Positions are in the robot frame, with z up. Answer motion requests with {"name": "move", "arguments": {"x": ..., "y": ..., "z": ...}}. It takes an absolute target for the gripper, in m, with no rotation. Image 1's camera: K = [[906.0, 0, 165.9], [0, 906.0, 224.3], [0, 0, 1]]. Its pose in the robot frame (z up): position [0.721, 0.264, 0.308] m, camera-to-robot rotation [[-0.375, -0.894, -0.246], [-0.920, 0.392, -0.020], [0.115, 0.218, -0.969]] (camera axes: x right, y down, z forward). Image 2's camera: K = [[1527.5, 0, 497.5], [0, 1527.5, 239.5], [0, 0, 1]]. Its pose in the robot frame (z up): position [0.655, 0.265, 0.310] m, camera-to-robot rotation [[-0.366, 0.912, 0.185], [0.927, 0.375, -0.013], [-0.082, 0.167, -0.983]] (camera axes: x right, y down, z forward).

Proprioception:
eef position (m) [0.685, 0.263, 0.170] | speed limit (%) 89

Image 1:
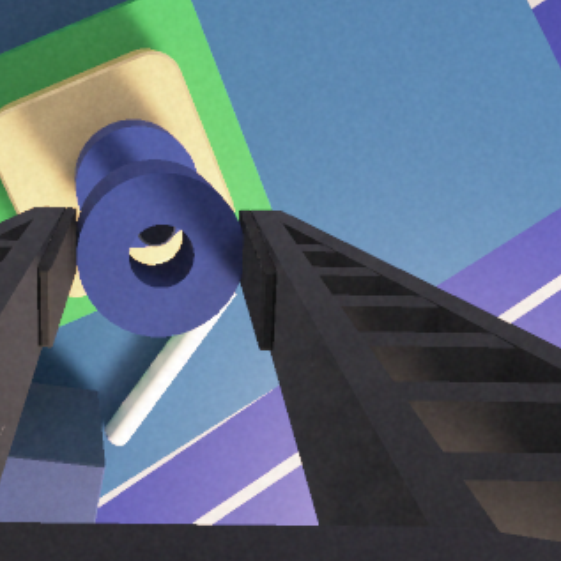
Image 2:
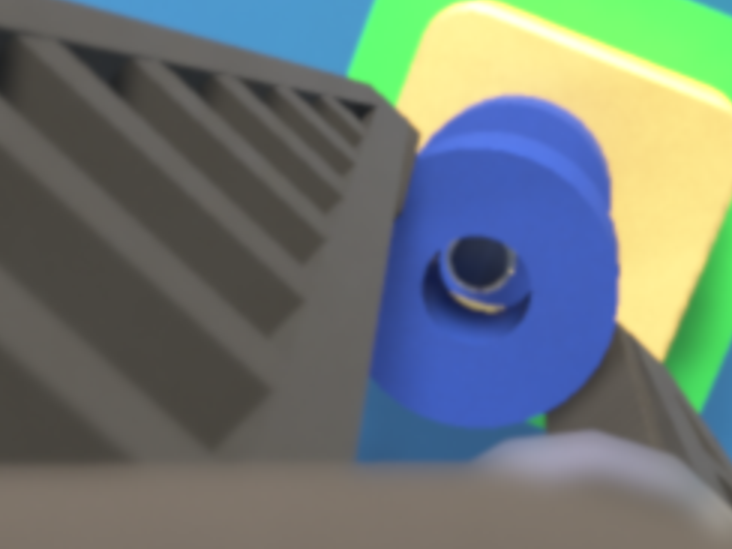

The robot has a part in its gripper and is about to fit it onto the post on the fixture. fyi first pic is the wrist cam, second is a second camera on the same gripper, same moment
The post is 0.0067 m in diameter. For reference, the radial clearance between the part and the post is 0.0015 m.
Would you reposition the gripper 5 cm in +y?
{"name": "move", "arguments": {"x": 0.685, "y": 0.313, "z": 0.170}}
